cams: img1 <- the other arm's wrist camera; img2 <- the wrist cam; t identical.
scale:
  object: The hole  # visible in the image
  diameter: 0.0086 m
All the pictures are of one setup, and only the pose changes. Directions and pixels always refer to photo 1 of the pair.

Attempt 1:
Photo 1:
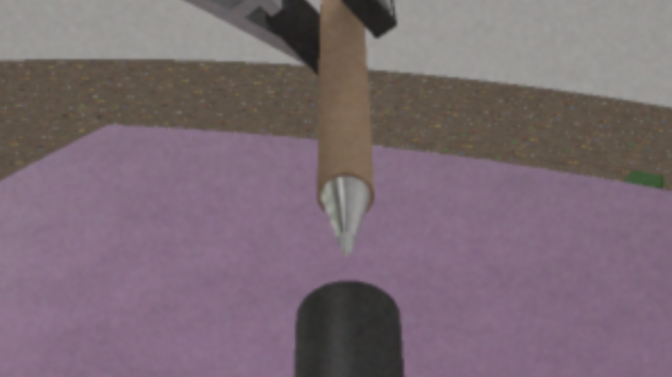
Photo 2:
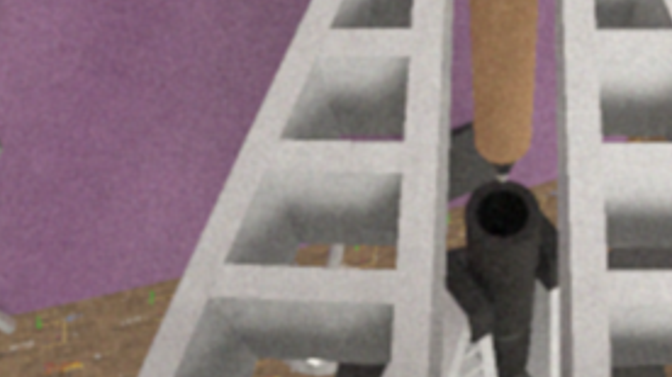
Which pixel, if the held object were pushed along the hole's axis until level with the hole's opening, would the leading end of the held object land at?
(347, 318)

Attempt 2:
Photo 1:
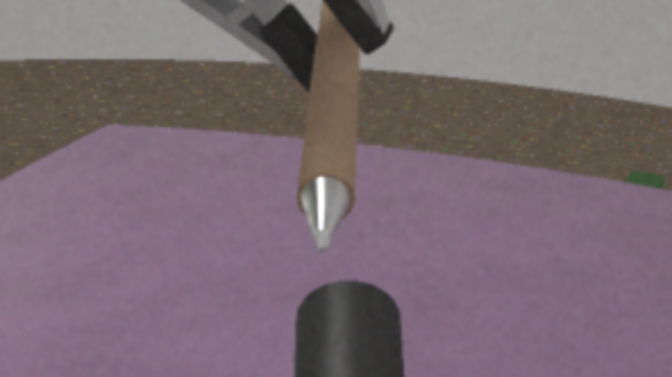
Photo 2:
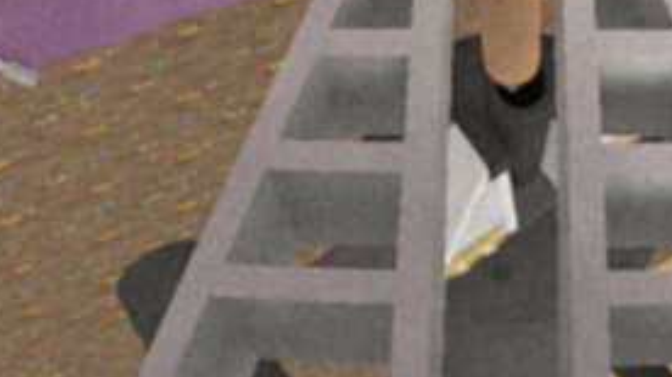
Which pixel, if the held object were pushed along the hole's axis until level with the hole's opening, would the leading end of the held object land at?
(320, 308)

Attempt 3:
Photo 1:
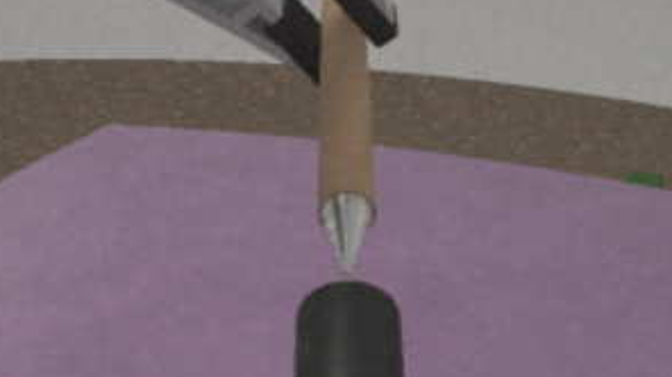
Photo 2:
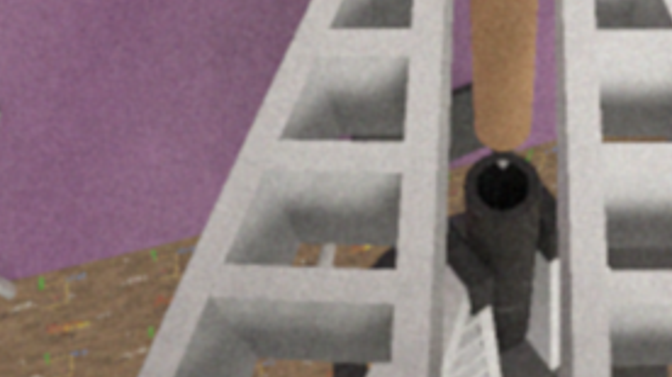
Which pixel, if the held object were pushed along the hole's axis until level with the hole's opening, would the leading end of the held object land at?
(348, 318)

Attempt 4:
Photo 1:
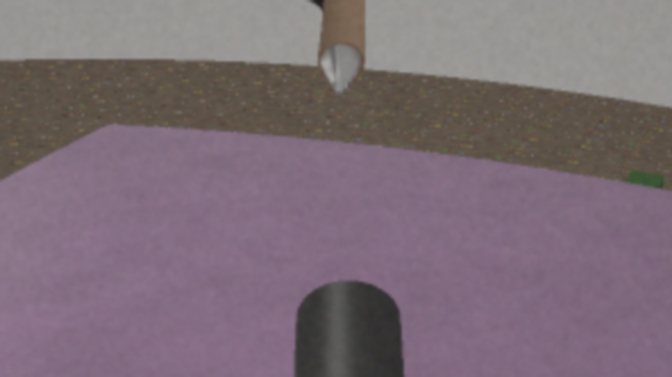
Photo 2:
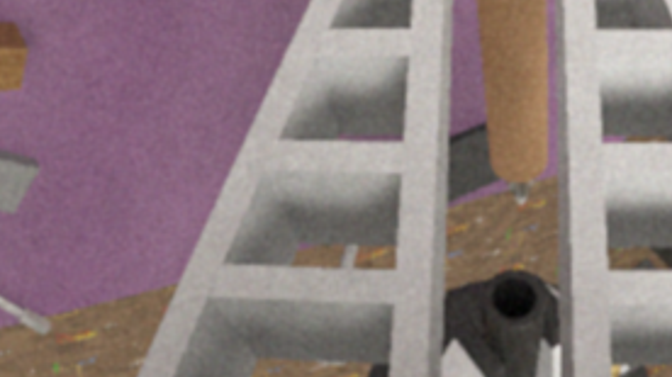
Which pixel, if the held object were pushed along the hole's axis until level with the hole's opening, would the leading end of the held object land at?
(340, 308)
